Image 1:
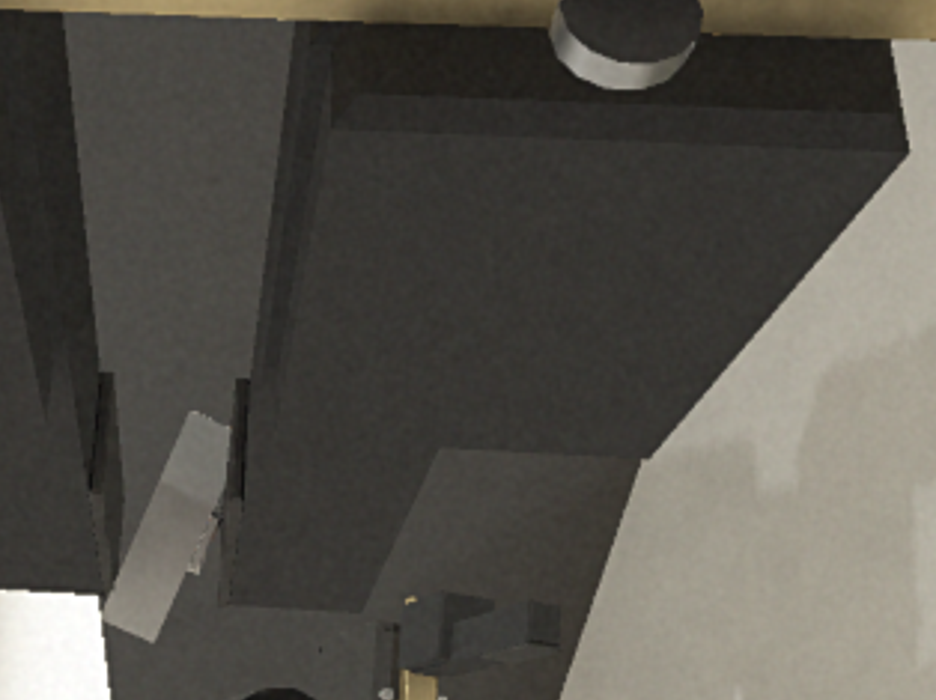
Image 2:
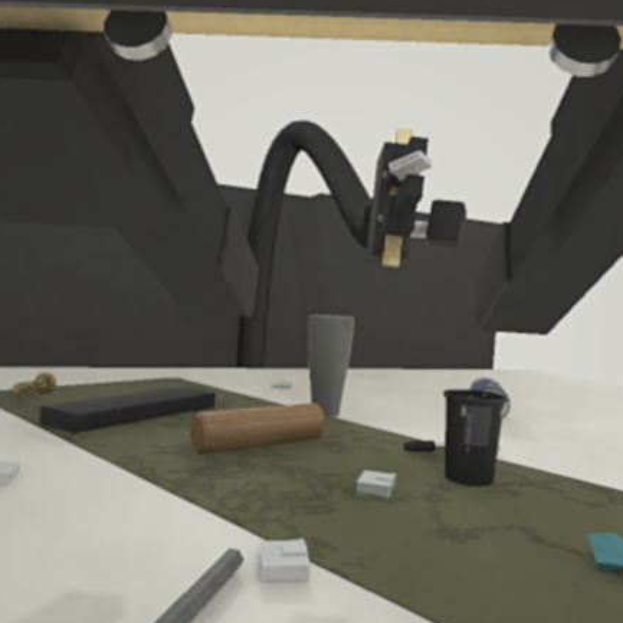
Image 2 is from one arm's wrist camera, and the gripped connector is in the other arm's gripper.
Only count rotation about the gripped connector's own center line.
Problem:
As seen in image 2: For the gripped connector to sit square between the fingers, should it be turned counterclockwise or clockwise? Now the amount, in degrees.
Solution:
20 deg clockwise

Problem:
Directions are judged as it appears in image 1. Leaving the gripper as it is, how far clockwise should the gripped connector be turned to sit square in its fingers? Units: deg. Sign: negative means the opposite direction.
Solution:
-20

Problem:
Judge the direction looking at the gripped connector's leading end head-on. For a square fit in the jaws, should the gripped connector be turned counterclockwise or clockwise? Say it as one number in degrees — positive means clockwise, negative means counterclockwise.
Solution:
20
